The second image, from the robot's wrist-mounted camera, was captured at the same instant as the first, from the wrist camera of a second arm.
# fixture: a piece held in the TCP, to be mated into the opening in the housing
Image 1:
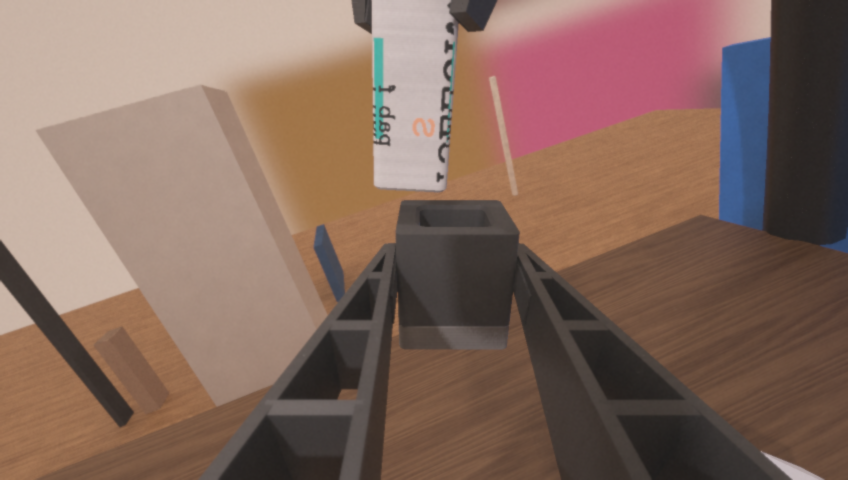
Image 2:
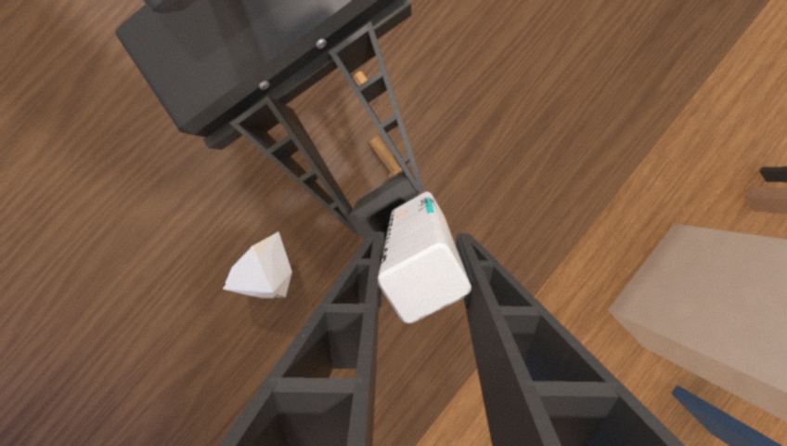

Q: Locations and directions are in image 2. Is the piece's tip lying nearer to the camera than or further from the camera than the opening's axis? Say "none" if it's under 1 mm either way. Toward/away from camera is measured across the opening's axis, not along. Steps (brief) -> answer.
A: Image 2: tip at (418, 215), opening at (393, 222)
Image 1: tip at (411, 183), opening at (453, 215)
Let g be the gap along the axis, d the offset away from image 2's camera, and s the offset to the right in image 2
s ≈ 12.4 mm
In image 2 it looks -3.3 mm out along the axis: 0.28 g + 0.95 d - 0.13 s = -3.3
In image 1 it looks 9.3 mm out along the axis: 0.94 g + 0.33 d + 0.12 s = 9.3
Solving: g = 10.0 mm, d = -4.7 mm
So: Nearer

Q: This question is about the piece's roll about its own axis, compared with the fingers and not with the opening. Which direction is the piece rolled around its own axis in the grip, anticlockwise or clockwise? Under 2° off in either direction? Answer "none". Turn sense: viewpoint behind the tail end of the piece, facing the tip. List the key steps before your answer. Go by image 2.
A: Across its tip, its midline runs from (400, 225) to (436, 205)
Square in the fingers, that would run from (397, 215) to (438, 216)
So it's rolled about 32° anticlockwise
So: Anticlockwise
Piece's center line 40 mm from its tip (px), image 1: (416, 34)
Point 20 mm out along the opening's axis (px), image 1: (456, 150)
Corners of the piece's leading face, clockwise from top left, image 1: (383, 175), (442, 178), (443, 192), (376, 189)
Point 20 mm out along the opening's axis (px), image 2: (393, 235)
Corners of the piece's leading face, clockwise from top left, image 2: (392, 212), (428, 192), (444, 219), (408, 238)
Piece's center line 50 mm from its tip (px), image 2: (421, 256)
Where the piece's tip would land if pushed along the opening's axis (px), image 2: (416, 210)
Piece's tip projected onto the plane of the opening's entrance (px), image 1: (411, 213)

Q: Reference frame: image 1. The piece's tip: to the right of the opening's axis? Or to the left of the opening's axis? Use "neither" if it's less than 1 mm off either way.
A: Left
